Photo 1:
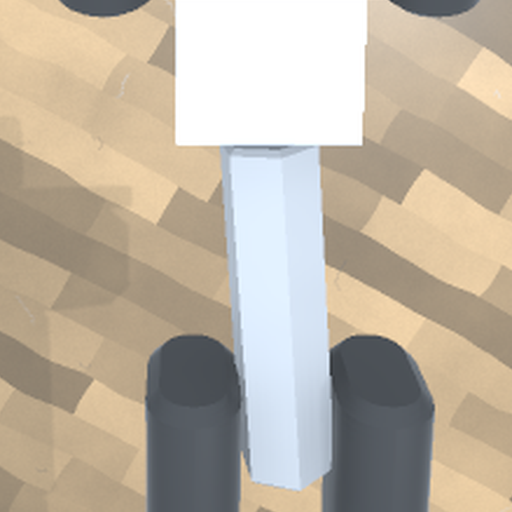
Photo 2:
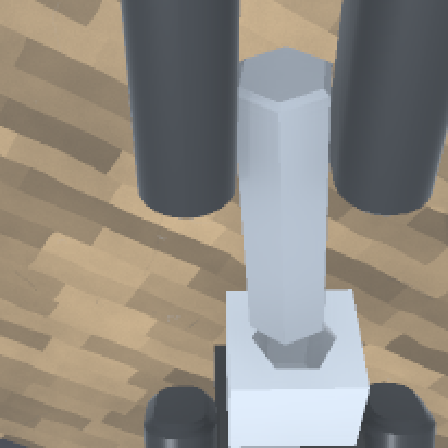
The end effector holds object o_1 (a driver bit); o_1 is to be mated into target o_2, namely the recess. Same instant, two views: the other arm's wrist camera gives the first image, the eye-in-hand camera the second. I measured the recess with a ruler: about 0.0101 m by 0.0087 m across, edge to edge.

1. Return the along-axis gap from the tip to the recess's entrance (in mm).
2
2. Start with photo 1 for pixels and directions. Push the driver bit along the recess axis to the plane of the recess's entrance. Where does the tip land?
[267, 116]
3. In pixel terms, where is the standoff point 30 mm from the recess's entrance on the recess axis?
[257, 420]
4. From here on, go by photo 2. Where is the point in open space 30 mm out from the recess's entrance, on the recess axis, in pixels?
[316, 140]
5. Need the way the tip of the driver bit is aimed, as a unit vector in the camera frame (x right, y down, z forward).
[0.07, 0.70, 0.71]
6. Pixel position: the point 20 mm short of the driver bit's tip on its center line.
[285, 190]
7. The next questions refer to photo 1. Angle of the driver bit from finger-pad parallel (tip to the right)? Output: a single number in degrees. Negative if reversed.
-4
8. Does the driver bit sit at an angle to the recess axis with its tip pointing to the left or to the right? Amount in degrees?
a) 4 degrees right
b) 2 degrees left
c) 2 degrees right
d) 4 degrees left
d
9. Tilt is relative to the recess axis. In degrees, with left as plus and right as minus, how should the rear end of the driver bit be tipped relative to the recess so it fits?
+4°
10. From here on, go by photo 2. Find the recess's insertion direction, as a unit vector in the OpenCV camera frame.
[0.00, 0.70, 0.71]
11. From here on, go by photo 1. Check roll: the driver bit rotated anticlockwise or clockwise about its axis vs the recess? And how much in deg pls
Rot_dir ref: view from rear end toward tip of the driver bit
21 degrees anticlockwise
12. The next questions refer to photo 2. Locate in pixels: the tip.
[287, 314]
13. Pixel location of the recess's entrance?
[294, 337]
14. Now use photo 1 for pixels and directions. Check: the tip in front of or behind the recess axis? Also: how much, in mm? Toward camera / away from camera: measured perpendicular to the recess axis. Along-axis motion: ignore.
2 mm behind
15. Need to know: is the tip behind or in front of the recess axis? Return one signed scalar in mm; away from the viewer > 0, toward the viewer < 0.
+2
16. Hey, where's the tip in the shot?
[267, 137]
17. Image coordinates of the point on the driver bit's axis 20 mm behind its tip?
[279, 333]
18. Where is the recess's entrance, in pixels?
[261, 121]
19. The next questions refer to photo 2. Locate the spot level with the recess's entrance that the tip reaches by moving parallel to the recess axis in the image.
[286, 324]
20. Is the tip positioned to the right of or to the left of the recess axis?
Left
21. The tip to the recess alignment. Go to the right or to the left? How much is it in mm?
1 mm right
